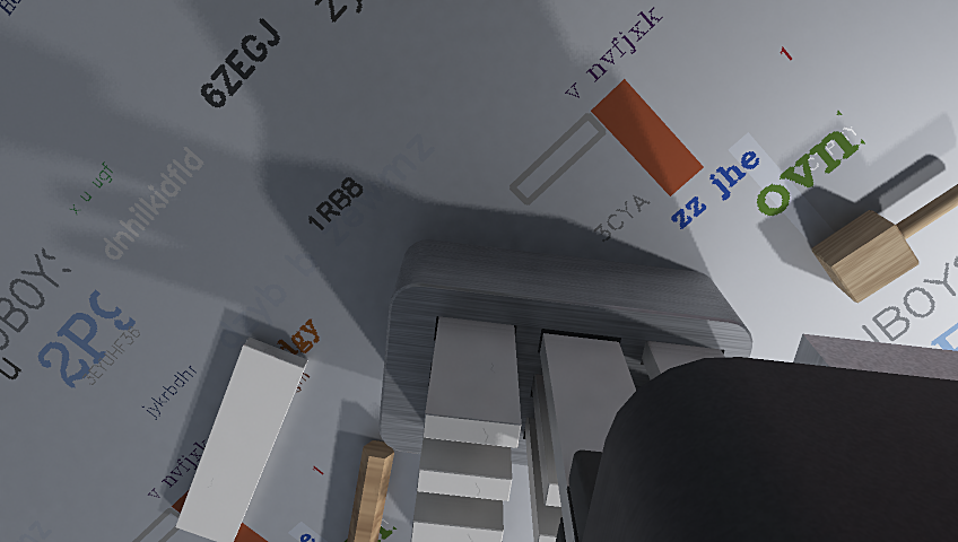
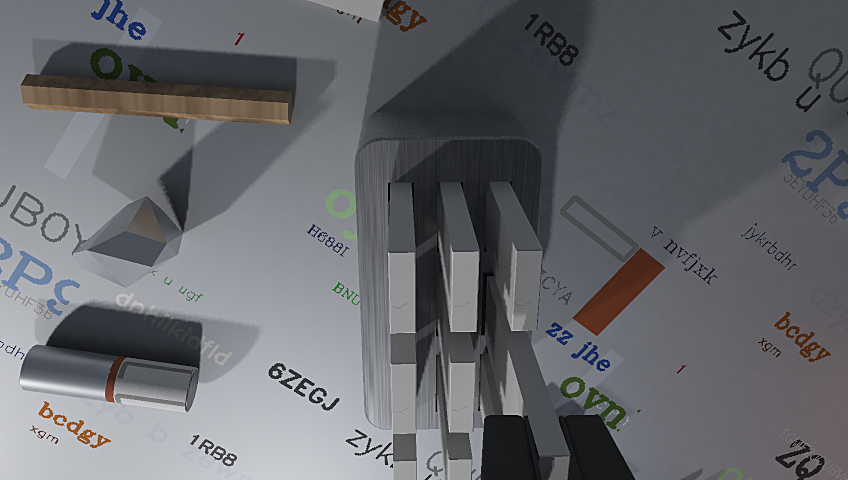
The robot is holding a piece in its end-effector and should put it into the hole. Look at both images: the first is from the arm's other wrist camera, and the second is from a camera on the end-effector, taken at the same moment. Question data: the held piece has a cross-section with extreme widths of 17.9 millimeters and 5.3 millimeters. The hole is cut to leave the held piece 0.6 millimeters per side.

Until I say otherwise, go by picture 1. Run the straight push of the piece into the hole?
Yes. It's lined up and straight, so push it straight in.
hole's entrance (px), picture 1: (579, 345)
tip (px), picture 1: (579, 347)
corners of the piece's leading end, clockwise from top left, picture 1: (543, 332), (618, 341), (614, 361), (539, 352)
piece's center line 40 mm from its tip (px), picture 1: (603, 444)
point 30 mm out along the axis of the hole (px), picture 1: (596, 413)
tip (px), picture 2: (495, 306)
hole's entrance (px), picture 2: (494, 304)
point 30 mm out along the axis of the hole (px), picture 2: (511, 366)
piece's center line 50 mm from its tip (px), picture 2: (530, 426)
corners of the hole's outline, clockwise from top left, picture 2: (483, 272), (507, 272), (504, 335), (480, 335)
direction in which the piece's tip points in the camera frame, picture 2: [-0.04, -0.38, 0.92]
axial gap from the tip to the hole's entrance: 1.5 mm
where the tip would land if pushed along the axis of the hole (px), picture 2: (494, 303)
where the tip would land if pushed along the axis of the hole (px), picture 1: (578, 344)
